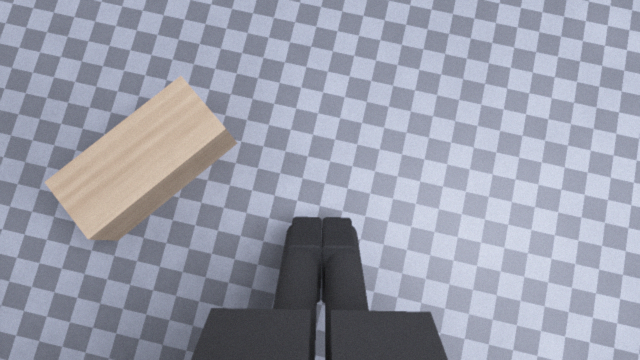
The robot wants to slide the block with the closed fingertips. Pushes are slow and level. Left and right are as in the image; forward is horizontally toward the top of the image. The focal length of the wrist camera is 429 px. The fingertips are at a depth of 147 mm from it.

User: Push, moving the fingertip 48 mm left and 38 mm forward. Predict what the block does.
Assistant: It slides, and turns counterclockwise by about 40° (seen from above).
